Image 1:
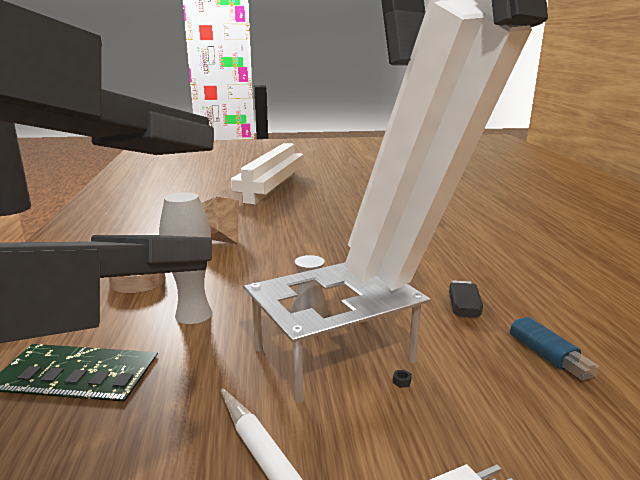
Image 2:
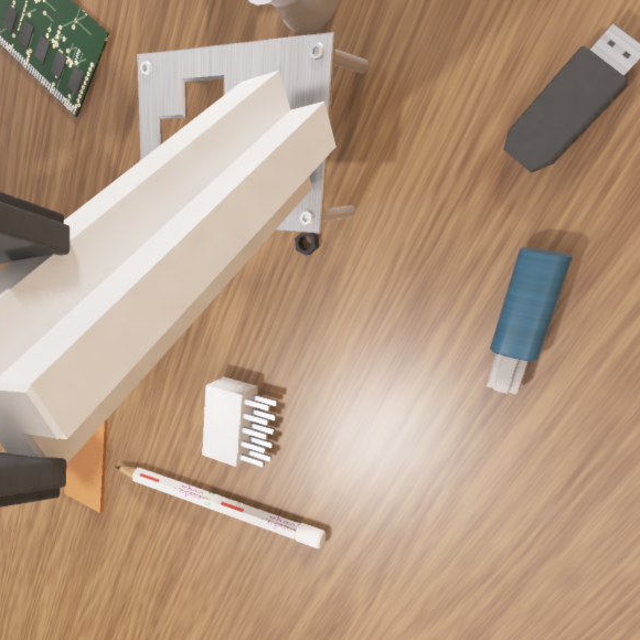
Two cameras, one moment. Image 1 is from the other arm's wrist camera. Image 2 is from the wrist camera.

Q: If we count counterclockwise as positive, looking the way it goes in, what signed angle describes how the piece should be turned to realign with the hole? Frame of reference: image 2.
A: -10°
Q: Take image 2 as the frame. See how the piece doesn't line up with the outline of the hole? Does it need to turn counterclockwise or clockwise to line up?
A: clockwise
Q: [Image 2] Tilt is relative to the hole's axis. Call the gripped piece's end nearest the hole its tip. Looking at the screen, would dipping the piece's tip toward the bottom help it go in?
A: Yes
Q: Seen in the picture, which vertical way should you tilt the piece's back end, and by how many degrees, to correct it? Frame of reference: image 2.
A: Up, 24°
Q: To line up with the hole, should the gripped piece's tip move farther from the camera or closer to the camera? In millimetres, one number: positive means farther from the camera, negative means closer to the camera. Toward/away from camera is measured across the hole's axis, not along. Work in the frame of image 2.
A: 40.8
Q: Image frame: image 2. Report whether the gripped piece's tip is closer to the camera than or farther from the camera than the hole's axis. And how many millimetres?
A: Closer, 40.8 mm
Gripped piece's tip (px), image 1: x=377, y=264
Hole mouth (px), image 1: x=319, y=296
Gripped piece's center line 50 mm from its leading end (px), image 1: x=403, y=200
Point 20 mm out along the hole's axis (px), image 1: x=319, y=264
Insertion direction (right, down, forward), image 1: [0.00, 0.92, 0.38]
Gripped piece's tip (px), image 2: x=279, y=135
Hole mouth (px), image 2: x=202, y=141
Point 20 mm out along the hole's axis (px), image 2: x=173, y=140
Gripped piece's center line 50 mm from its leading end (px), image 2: x=211, y=200
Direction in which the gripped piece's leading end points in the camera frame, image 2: [0.51, -0.66, 0.55]
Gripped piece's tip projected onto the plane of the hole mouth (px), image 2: x=292, y=136
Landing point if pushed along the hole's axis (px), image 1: x=377, y=280
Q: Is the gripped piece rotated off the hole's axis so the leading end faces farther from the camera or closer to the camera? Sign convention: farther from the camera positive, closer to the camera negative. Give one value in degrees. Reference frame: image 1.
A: 20
